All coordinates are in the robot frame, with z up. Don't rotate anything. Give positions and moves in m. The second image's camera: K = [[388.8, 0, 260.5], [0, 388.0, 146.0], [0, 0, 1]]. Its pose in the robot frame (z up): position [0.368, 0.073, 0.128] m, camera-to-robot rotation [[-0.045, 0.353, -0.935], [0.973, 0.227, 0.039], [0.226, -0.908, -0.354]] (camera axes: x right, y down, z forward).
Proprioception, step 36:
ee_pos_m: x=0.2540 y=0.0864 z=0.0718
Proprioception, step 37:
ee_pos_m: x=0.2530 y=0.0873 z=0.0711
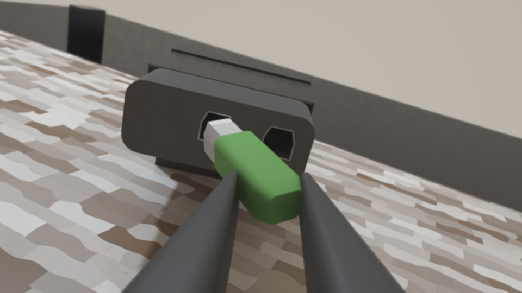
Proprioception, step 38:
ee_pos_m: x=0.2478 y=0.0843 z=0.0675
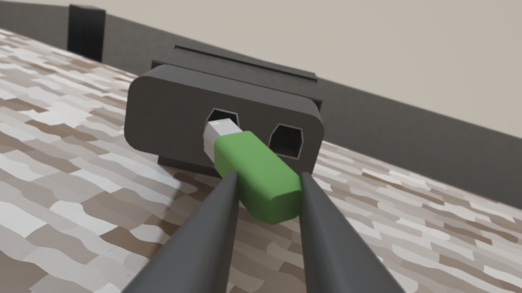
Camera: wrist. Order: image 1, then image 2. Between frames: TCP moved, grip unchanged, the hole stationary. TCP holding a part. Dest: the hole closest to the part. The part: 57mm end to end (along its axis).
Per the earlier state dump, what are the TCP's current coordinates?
x=0.2478 y=0.0843 z=0.0675
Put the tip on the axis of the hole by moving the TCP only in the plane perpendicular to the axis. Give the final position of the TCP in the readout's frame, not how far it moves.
x=0.2478 y=0.0843 z=0.0673
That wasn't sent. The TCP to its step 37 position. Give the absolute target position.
x=0.2530 y=0.0873 z=0.0711
